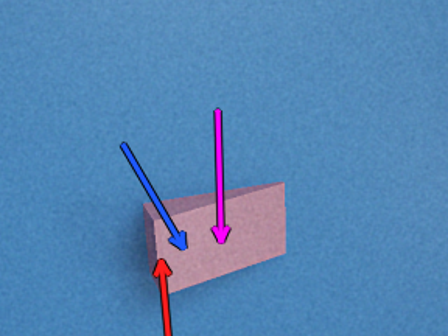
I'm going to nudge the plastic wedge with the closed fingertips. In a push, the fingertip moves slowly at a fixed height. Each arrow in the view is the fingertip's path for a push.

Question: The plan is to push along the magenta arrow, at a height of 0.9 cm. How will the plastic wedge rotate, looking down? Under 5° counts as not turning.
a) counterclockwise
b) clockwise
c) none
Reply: b

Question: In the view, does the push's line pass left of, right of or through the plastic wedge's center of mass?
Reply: Right of it

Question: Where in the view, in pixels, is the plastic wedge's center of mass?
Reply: (201, 236)

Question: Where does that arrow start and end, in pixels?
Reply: From (217, 111) to (221, 240)
